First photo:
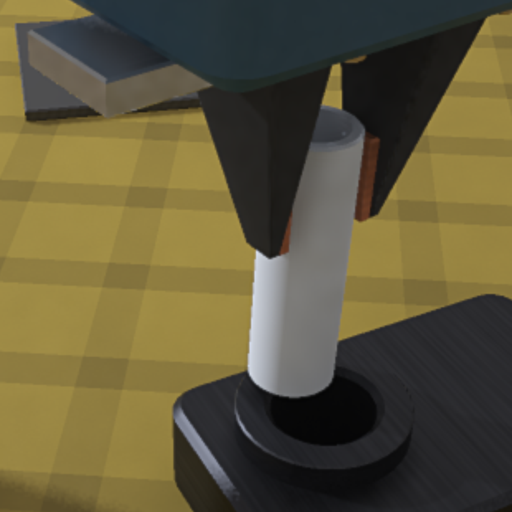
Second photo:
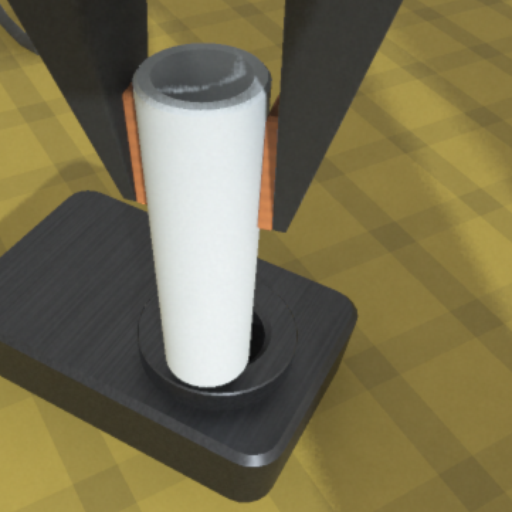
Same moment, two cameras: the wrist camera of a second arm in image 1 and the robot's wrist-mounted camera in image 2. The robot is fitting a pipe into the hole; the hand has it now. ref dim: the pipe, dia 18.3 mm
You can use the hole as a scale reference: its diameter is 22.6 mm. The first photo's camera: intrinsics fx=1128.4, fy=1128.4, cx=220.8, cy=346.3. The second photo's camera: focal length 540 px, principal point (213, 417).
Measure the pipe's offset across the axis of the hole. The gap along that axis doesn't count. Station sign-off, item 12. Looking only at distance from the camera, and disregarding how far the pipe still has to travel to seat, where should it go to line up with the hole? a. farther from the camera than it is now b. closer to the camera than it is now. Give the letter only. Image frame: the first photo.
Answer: b
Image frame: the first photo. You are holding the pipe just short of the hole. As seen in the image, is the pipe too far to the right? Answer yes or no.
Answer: No
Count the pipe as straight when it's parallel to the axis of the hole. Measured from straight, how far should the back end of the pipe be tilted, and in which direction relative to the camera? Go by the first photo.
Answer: 2°, toward the camera
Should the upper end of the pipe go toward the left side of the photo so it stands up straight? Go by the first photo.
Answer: Yes
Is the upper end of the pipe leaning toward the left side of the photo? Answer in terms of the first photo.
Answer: No
